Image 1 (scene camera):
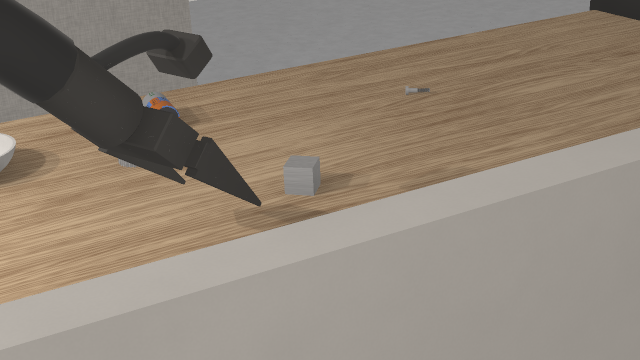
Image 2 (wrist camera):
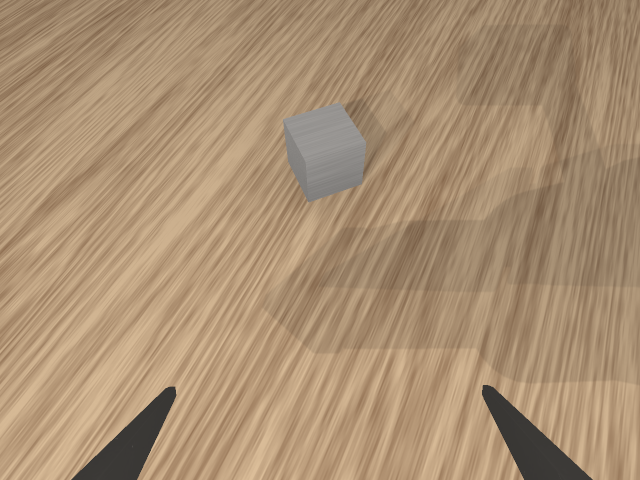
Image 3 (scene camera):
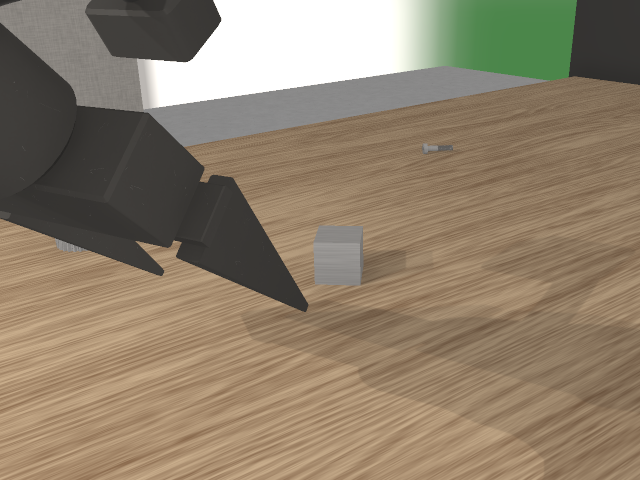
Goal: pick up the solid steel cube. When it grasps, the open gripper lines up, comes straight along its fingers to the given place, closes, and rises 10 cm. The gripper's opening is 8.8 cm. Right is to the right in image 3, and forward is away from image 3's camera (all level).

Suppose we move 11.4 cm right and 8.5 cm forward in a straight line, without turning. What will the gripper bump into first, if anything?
Nothing
